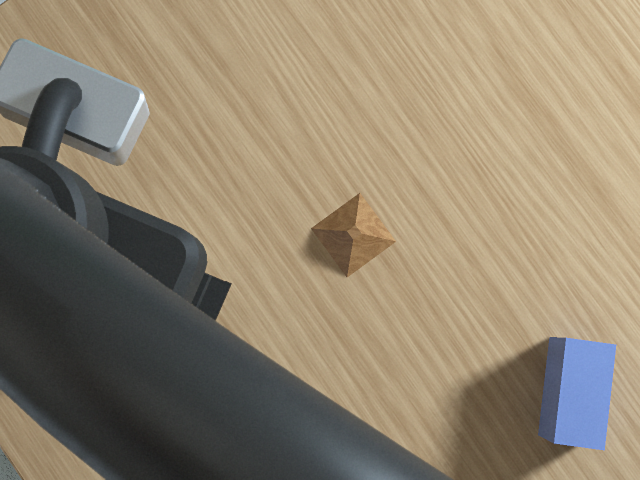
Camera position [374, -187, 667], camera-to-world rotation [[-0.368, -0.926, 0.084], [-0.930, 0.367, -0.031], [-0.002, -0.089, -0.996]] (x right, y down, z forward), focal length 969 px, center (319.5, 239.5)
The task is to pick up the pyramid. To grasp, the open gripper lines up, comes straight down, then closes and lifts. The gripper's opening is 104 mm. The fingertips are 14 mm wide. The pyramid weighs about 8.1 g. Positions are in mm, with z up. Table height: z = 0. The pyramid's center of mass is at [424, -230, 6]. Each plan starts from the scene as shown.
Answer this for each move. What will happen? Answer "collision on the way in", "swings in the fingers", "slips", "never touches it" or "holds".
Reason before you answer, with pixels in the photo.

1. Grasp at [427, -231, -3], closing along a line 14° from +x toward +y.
Open fingertips: [309, 171] and [396, 292]
Their height above the table: -3 mm
Way in: a finger hits the table at [299, 174].
Answer: collision on the way in

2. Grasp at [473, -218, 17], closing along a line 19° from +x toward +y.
Open fingertips: [261, 115] and [361, 230]
Their height above the table: 17 mm
Way in: a finger hits the pyramid at [360, 231].
Answer: collision on the way in
